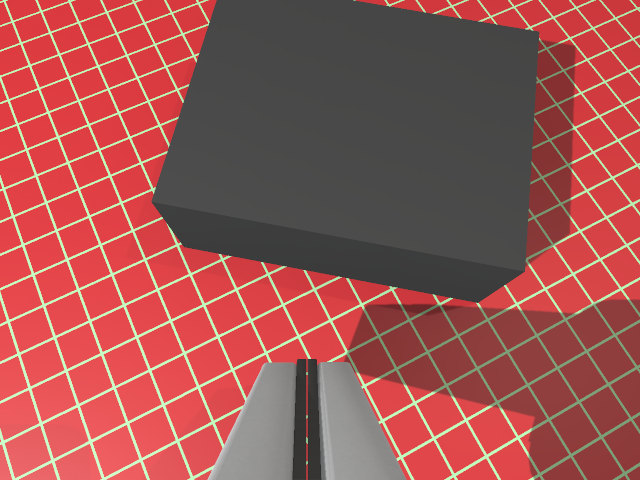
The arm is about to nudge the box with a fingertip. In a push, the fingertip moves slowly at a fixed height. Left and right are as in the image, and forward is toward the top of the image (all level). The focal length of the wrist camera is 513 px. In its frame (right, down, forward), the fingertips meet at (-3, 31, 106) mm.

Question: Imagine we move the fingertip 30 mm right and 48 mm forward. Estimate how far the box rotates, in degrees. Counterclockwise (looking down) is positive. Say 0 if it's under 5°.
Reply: 27
